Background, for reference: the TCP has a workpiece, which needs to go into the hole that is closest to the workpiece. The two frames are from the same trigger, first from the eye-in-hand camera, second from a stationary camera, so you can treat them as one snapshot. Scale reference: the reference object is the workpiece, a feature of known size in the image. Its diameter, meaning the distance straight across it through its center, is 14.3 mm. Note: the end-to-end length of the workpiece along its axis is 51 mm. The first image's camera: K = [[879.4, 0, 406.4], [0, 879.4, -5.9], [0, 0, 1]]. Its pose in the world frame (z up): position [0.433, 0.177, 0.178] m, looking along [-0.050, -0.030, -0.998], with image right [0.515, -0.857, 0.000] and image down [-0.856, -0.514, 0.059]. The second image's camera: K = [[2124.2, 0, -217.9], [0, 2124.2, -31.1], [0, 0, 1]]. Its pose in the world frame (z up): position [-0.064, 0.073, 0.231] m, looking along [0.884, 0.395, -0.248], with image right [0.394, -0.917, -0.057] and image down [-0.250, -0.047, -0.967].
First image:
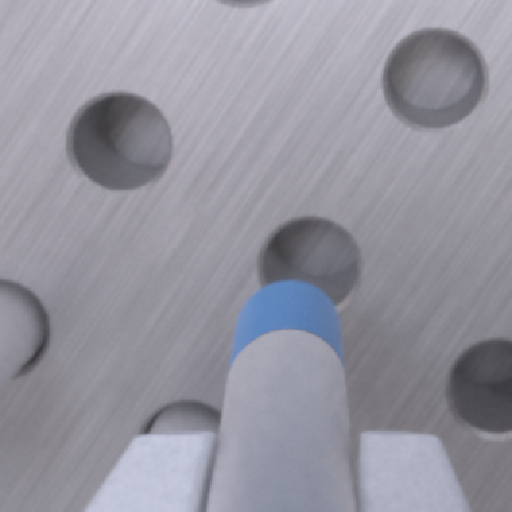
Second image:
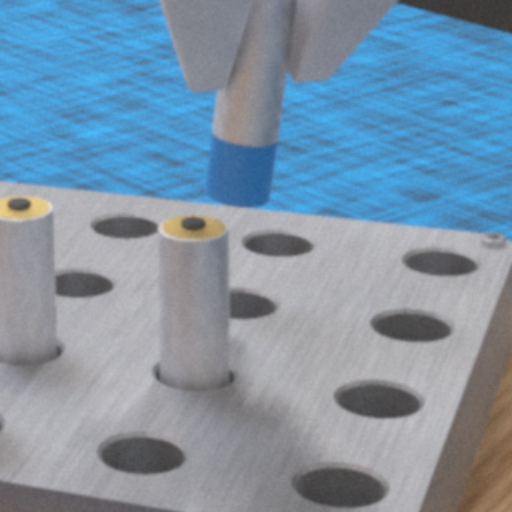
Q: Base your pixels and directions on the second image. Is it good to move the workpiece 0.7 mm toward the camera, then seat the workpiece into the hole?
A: No. Swing the workpiece's tail end 7.0 deg left, pivoting on its tip. Then make that move, and push it straight in.
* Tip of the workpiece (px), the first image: [288, 329]
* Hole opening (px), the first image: [310, 267]
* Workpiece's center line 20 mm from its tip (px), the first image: [285, 410]
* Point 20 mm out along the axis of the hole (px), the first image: [294, 319]
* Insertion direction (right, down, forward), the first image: [0.00, -0.06, 1.00]
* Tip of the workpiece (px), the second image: [236, 196]
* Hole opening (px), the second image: [239, 303]
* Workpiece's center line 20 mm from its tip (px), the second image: [248, 111]
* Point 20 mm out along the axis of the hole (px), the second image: [239, 219]
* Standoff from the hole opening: 25.1 mm
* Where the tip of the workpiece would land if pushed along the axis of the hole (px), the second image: [237, 301]
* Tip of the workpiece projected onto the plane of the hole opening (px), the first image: [308, 263]
